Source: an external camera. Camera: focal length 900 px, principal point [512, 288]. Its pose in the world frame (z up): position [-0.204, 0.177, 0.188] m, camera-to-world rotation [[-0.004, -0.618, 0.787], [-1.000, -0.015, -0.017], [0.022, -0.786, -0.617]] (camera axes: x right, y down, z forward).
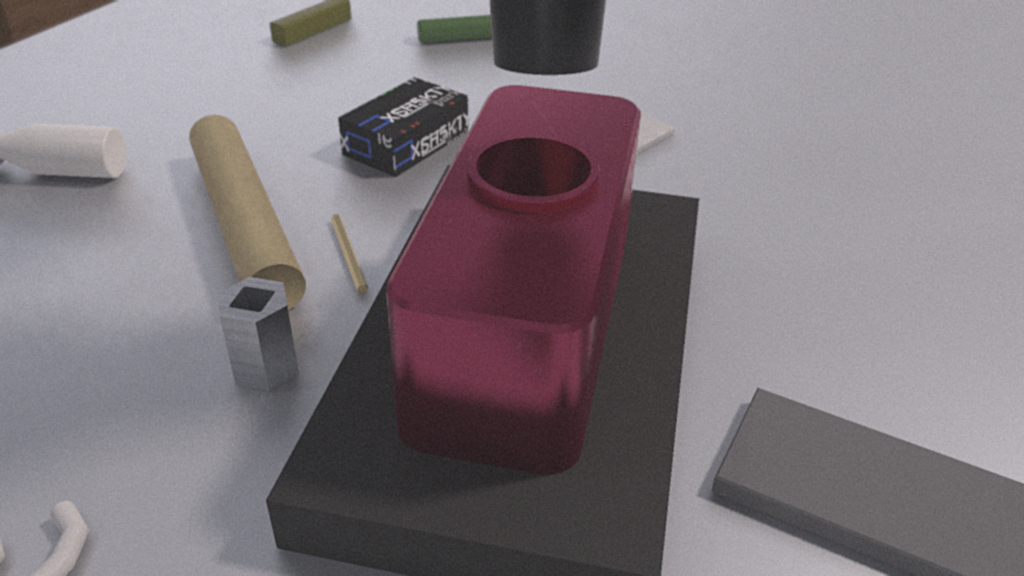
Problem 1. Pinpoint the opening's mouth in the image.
[533, 165]
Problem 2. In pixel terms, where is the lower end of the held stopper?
[546, 63]
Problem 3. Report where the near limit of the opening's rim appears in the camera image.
[532, 196]
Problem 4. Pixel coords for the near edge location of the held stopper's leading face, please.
[545, 75]
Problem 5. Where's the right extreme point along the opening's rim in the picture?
[591, 168]
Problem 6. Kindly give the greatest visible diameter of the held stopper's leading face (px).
104 px
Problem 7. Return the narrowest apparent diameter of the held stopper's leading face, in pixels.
23 px
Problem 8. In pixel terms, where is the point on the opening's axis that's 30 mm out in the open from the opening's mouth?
[538, 56]
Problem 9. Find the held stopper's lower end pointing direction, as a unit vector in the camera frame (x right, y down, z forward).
[-0.01, 0.89, 0.45]
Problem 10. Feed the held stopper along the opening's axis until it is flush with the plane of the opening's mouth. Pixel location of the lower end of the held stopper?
[541, 152]
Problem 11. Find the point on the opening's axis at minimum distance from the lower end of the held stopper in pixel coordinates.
[537, 75]
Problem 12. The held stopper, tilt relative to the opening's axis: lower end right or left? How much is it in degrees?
right, 1°
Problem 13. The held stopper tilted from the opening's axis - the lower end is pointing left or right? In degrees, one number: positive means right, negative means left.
1
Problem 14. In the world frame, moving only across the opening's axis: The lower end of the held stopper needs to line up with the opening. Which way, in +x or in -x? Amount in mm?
-x, 7.2 mm
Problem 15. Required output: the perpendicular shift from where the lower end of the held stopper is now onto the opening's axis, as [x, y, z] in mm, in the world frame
[-7.2, 2.3, 0.0]
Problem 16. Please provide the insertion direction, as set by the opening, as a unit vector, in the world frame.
[0.00, 0.00, -1.00]
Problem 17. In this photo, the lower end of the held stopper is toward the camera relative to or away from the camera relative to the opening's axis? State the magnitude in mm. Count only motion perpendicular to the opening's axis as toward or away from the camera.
away, 7.3 mm
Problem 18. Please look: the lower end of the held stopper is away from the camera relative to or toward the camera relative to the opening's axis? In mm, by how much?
away, 7.3 mm
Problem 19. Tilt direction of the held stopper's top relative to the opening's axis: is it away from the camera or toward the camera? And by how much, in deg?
away, 12°
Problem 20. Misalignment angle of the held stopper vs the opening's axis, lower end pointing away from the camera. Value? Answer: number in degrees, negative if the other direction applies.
-12
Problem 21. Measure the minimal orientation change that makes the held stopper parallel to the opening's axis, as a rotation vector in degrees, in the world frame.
[1, -12, 0]
